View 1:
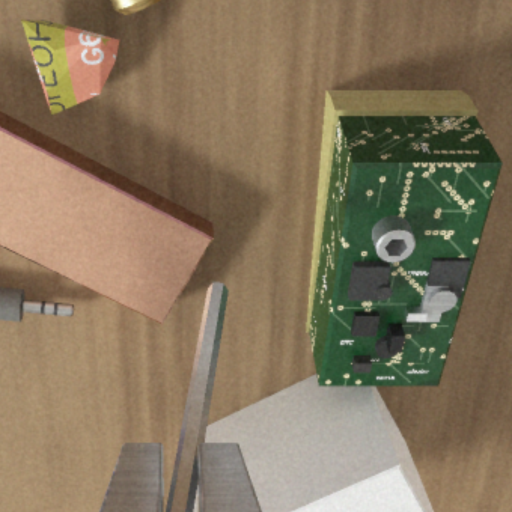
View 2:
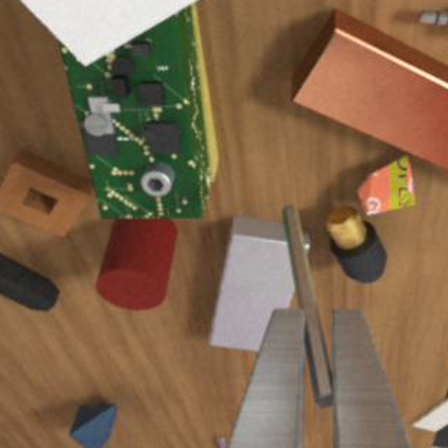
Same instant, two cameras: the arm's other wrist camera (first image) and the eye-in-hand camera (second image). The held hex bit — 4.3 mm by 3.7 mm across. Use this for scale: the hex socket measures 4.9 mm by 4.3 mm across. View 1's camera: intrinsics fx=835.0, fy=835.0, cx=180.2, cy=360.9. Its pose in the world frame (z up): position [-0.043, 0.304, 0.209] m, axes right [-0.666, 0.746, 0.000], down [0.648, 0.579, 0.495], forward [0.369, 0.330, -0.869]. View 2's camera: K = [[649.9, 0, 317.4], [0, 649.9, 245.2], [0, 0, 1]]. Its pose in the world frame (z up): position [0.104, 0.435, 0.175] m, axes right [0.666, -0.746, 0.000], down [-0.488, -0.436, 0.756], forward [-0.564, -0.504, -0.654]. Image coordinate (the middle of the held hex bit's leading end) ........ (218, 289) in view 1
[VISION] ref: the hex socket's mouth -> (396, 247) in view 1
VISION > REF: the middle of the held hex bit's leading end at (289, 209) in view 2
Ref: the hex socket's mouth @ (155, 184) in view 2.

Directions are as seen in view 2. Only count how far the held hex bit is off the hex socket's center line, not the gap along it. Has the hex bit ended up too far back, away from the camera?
No
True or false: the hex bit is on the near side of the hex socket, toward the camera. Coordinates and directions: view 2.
True
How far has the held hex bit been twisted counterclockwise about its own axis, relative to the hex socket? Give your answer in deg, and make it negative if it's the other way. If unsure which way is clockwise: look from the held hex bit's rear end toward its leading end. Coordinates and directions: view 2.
0.0
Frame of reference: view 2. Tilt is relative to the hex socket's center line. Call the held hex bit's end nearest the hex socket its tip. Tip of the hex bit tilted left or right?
Left
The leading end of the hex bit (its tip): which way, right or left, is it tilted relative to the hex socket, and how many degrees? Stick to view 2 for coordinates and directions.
Left, 7.5°
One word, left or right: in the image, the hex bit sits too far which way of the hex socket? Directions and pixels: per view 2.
right
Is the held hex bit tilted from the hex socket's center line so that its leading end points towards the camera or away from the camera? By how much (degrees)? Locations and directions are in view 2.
2.7 degrees away
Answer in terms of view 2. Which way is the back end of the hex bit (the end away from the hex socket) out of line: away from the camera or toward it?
Toward it
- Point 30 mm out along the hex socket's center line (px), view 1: (426, 337)
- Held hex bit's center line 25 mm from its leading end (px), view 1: (203, 372)
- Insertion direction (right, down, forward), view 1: [0.00, -0.67, 0.74]
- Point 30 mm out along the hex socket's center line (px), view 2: (131, 247)
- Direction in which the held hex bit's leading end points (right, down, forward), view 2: [-0.14, -0.58, 0.80]
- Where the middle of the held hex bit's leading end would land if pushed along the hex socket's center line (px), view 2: (291, 182)
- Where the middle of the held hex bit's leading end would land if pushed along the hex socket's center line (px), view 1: (216, 250)
